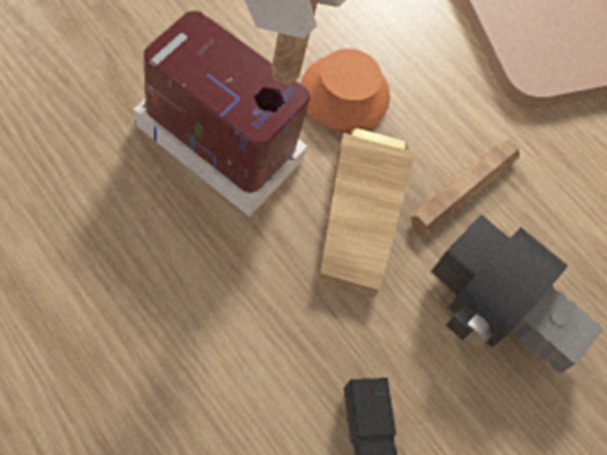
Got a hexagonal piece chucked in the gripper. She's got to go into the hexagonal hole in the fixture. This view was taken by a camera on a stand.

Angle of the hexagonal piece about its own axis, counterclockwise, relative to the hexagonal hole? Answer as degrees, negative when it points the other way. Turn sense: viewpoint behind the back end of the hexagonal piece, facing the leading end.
-13

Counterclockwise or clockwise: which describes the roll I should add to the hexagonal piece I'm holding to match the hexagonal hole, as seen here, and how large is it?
Counterclockwise, 13°.

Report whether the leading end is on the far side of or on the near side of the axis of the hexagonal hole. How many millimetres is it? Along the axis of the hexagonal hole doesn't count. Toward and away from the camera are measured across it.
1.0 mm to the near side

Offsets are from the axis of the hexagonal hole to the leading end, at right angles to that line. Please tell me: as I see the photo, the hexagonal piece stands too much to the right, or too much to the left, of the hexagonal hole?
Too much to the right

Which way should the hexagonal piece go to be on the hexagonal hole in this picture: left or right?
left
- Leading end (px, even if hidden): (285, 73)
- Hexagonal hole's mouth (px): (269, 99)
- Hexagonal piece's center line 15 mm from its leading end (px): (289, 51)
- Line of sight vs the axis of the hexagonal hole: 33°
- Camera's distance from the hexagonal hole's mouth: 37.6 cm
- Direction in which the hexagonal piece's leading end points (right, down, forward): [-0.04, 0.49, 0.87]
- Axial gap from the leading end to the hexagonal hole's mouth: 23.5 mm
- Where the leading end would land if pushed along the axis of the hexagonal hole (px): (278, 103)
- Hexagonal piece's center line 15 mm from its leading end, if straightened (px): (289, 51)
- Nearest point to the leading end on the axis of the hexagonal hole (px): (275, 69)
